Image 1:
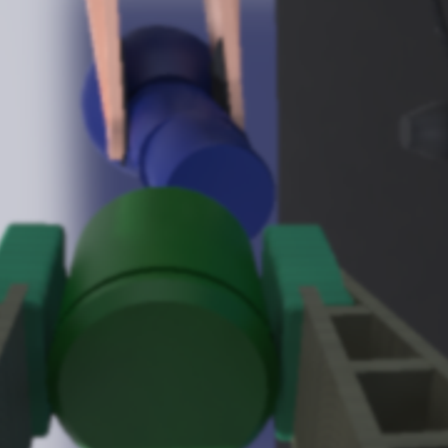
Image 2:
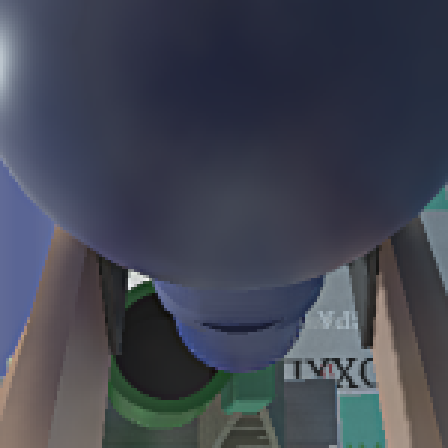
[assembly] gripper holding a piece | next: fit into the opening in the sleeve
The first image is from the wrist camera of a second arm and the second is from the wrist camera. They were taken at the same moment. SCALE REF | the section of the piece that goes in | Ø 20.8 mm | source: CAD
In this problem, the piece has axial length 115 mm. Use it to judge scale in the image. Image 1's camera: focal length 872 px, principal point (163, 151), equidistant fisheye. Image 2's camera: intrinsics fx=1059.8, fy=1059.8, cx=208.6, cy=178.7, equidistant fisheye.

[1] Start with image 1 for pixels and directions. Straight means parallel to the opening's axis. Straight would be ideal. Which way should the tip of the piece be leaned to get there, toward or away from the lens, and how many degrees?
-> Away from the lens, 2°

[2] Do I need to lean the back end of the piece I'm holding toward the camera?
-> Yes.

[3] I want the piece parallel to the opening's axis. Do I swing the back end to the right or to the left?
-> Right

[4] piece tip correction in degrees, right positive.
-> -8
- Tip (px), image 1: (219, 199)
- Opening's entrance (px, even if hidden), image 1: (163, 273)
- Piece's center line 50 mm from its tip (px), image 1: (179, 135)
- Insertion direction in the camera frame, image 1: [0.00, 0.29, -0.96]
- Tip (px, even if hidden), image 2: (240, 311)
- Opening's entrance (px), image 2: (168, 344)
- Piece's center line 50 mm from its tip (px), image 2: (237, 202)
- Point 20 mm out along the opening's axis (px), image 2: (175, 324)
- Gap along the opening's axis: 31.3 mm
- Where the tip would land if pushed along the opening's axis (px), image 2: (219, 345)
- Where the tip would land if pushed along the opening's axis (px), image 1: (231, 273)
